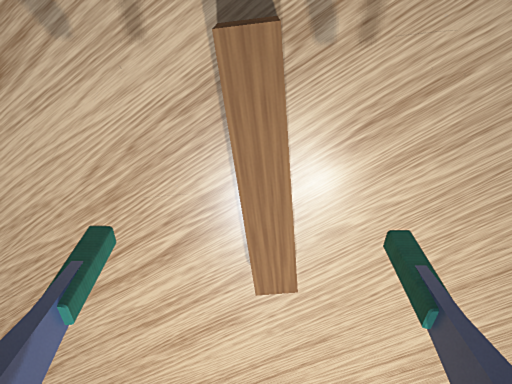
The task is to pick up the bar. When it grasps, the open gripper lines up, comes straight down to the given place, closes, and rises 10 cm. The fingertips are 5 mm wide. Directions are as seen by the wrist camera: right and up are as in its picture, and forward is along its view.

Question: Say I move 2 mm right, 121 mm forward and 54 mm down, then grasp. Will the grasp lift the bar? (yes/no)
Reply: no

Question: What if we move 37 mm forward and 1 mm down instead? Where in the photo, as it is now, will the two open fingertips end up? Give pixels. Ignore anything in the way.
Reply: (149, 226) and (353, 229)

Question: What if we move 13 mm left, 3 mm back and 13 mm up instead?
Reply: (72, 196) and (349, 201)

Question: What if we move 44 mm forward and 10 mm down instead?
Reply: (153, 243) and (349, 246)

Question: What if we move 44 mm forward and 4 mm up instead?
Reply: (153, 214) and (350, 217)
